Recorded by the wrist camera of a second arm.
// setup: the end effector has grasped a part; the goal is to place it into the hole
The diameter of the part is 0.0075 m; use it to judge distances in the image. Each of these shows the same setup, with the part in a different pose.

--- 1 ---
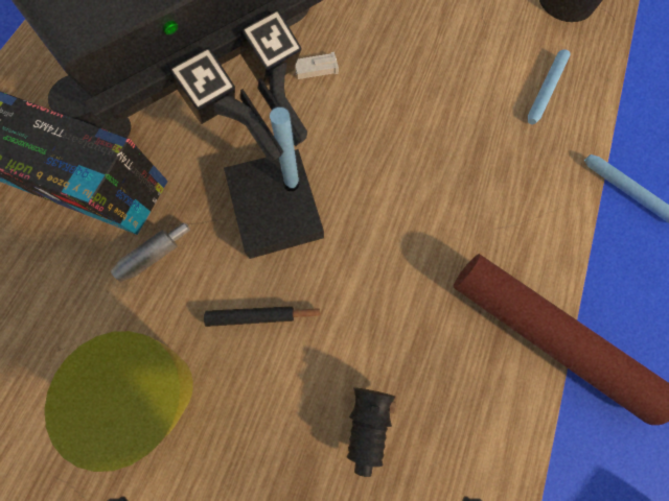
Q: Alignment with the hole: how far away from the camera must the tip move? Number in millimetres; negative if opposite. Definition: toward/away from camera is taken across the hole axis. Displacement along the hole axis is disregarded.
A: 0

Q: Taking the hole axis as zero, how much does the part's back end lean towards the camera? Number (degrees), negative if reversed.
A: 0

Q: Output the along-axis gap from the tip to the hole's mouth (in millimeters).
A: 0

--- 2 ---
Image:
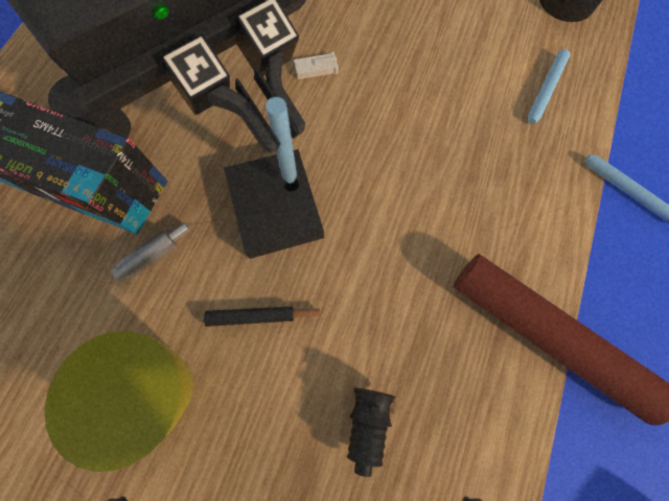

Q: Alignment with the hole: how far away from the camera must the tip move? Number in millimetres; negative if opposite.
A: 0

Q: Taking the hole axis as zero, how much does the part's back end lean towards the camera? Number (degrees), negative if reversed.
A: 0

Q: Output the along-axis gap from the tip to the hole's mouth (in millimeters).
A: 6

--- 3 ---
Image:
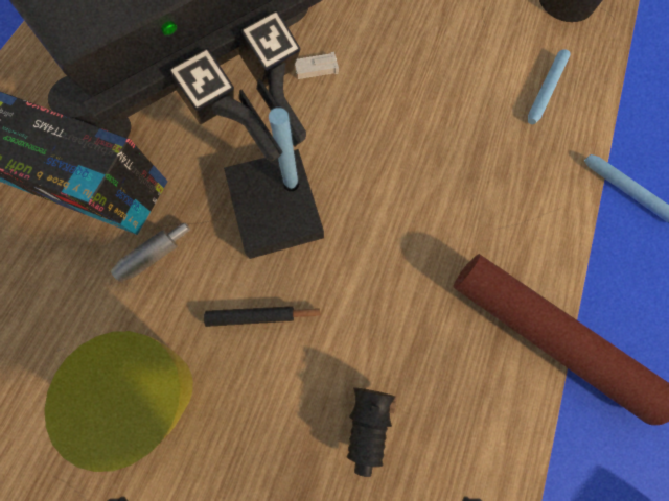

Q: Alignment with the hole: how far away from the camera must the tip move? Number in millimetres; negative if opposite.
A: 0

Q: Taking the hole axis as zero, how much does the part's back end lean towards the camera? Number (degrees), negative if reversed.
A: 0

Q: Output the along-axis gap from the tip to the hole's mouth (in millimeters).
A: 0

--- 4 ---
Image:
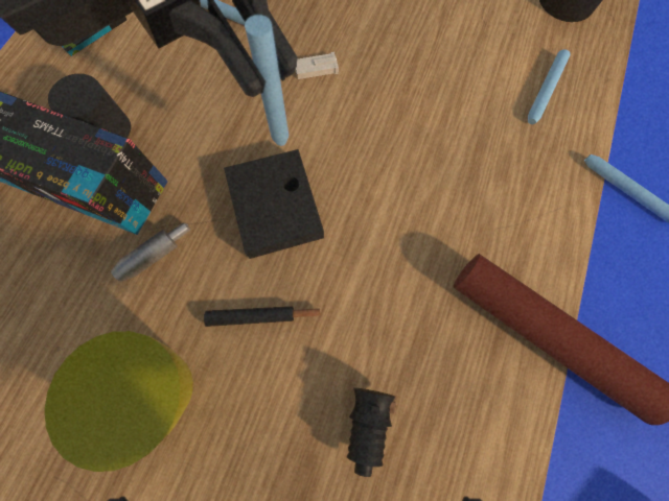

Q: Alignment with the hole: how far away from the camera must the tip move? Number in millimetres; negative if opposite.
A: -2

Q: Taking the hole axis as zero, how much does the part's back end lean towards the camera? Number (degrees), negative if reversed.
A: 0

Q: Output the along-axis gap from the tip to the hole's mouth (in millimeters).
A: 38

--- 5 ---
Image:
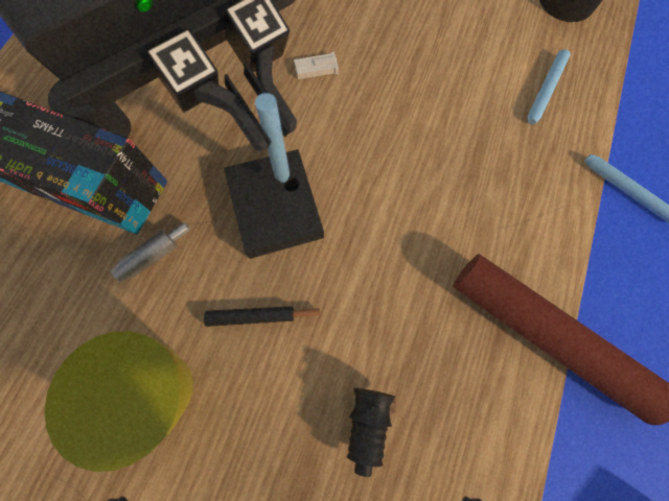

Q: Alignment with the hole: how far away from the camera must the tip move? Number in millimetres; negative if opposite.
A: +1

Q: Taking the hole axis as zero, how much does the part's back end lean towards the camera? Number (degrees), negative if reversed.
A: 0

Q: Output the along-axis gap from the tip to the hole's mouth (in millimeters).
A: 10

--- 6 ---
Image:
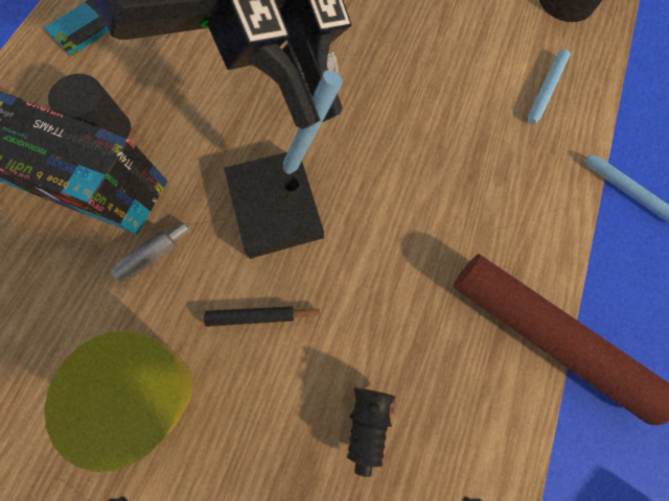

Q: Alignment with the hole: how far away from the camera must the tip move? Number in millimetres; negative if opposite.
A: 0

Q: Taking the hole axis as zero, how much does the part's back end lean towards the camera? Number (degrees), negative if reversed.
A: -4

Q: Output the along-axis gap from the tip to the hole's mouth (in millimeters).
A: 16

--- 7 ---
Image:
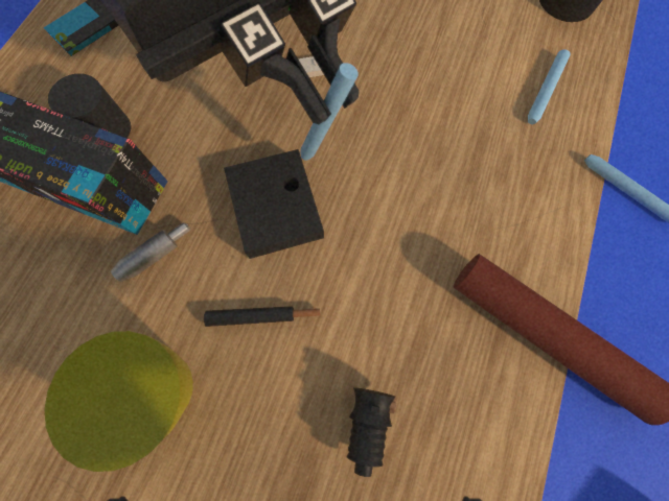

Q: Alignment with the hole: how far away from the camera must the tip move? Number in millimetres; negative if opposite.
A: -9

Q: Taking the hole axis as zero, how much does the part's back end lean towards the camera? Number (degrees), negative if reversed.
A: -1

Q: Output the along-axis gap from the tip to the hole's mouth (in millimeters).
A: 11

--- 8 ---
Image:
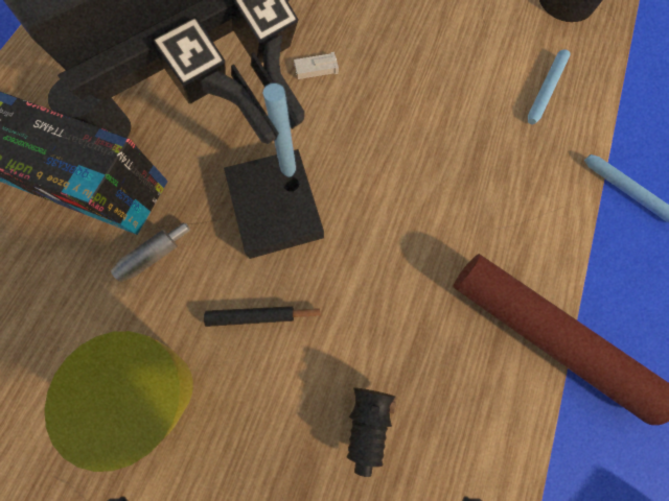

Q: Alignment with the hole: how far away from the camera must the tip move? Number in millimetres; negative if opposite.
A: 0

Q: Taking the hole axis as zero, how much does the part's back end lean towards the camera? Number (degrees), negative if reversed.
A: 0

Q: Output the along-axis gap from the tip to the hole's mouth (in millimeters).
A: 13
